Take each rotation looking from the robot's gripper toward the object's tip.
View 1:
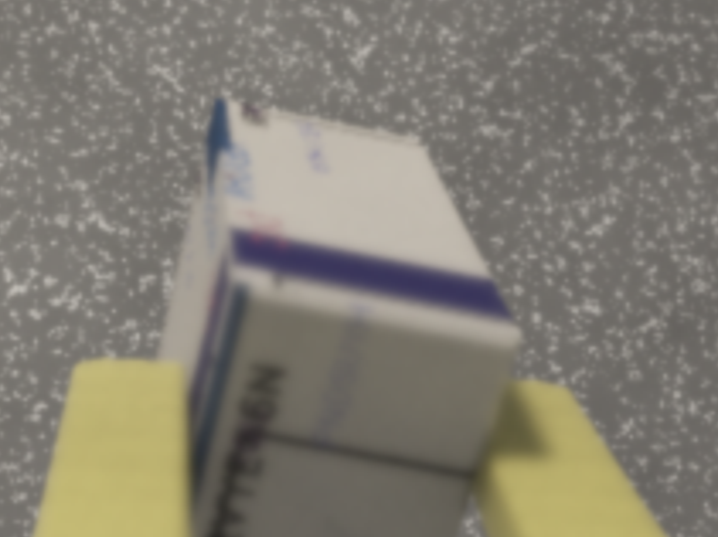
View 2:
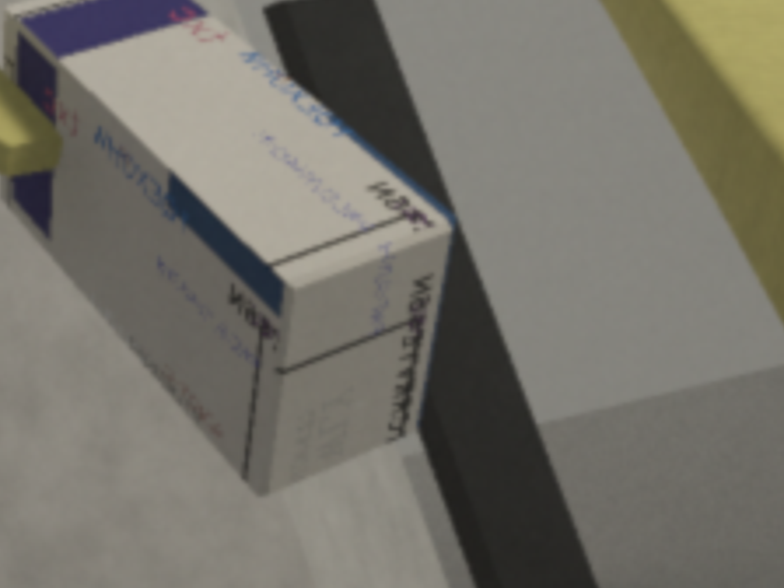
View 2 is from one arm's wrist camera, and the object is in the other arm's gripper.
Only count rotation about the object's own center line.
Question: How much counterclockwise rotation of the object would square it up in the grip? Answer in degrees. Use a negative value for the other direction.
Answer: 9

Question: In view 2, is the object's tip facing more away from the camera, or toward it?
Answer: toward

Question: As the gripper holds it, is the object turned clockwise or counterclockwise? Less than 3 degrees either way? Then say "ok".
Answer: clockwise
